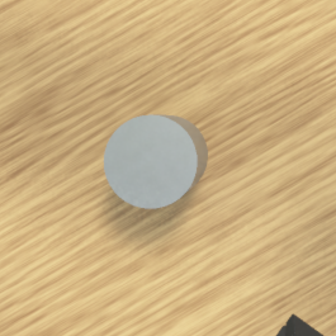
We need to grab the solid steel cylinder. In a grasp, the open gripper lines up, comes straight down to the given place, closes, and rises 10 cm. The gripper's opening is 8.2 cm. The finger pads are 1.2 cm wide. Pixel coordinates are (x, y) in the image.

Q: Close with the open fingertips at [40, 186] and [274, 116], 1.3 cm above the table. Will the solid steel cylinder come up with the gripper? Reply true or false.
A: true
